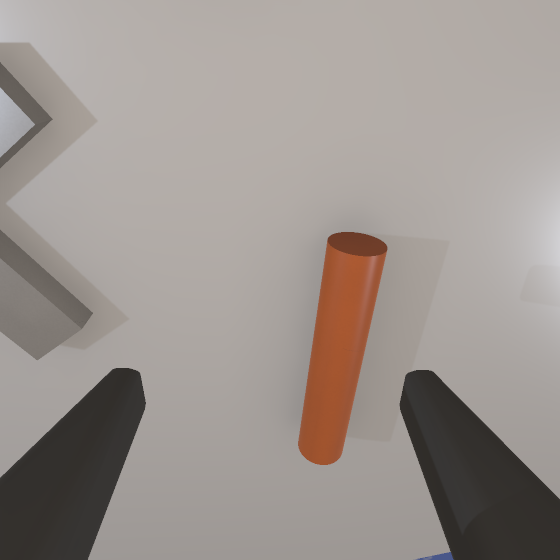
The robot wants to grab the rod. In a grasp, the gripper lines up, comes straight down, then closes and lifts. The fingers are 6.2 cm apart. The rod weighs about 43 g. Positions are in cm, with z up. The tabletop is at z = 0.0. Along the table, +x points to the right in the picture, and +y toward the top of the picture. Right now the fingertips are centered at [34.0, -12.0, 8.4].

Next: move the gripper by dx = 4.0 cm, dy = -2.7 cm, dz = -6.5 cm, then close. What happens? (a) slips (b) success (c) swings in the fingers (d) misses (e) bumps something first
a

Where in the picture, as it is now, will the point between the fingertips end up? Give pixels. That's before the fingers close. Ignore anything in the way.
[372, 326]

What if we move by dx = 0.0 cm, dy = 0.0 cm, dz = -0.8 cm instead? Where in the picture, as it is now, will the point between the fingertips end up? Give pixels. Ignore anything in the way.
[273, 366]

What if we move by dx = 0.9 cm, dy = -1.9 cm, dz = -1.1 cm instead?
[304, 412]

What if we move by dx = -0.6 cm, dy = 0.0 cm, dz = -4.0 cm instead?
[255, 301]

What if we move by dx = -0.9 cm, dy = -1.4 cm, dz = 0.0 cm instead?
[238, 430]

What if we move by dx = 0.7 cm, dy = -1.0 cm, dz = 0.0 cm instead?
[303, 419]

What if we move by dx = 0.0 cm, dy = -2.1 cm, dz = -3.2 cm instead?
[274, 367]

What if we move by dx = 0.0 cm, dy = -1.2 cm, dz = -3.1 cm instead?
[274, 348]
